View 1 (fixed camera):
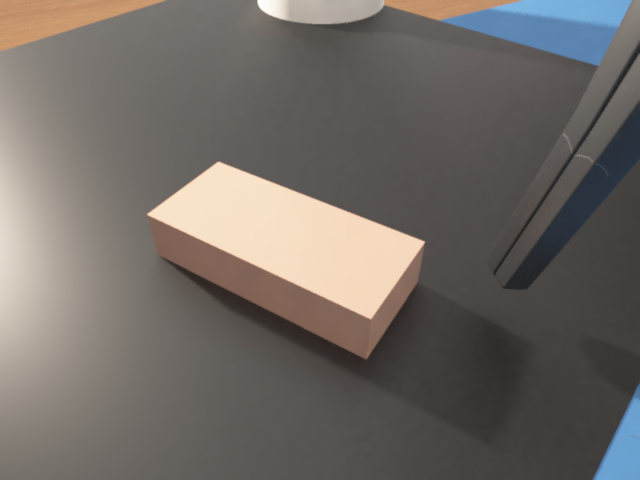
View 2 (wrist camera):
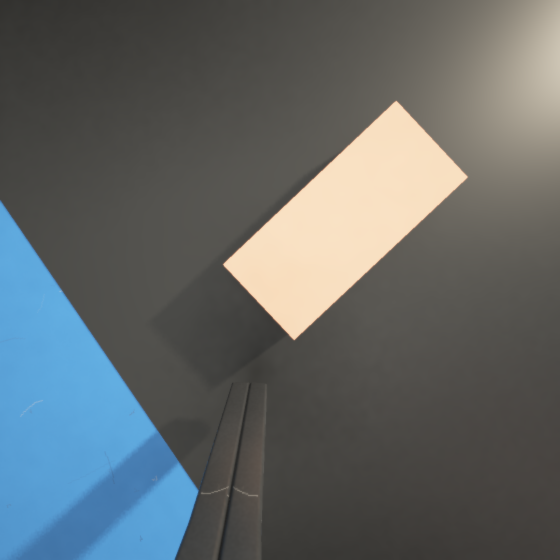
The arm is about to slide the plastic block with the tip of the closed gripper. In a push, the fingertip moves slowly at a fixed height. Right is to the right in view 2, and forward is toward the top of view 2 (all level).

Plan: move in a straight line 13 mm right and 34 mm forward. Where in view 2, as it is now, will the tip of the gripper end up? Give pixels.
[286, 298]

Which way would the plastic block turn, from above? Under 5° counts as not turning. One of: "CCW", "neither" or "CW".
neither

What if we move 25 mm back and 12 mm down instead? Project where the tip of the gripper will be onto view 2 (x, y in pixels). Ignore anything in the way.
[252, 442]

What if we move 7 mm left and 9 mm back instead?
[229, 415]
